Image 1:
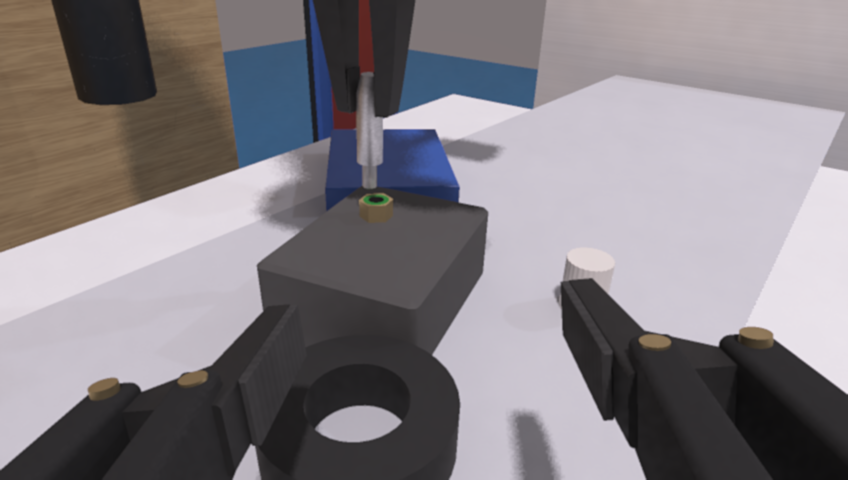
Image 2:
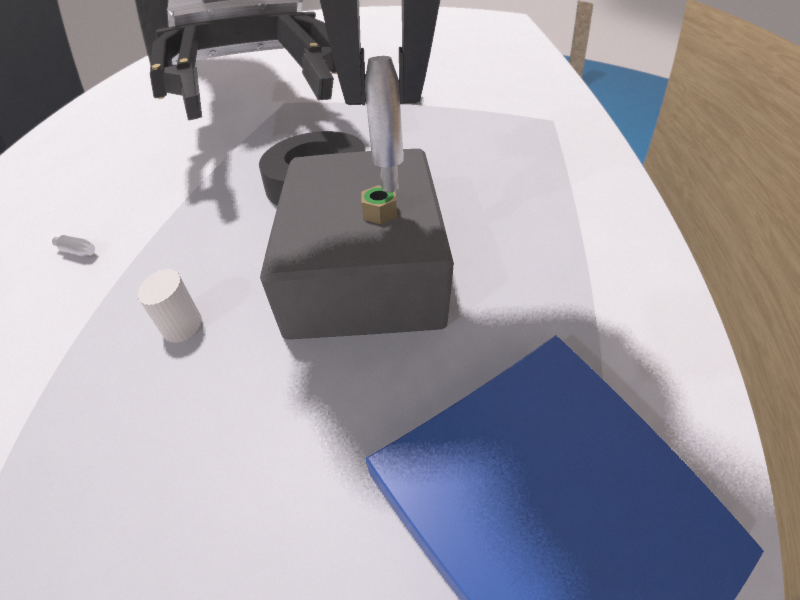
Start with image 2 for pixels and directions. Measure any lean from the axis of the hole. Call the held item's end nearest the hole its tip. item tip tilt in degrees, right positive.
2
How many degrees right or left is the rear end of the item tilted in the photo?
2° left.
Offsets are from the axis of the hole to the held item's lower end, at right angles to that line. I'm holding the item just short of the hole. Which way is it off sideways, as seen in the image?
Right.
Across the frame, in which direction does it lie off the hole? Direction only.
right
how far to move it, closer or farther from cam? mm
farther, 2.1 mm
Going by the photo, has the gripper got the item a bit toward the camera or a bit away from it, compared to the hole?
A bit toward the camera, 2.1 mm.
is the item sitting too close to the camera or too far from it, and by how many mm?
too close to the camera, 2.1 mm
